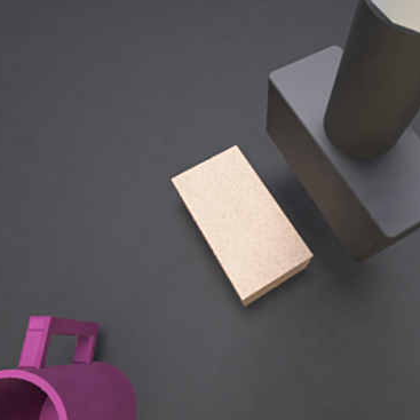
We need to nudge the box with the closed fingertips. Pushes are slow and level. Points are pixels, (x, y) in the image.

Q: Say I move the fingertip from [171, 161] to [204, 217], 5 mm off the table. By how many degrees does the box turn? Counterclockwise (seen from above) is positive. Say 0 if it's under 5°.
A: 13
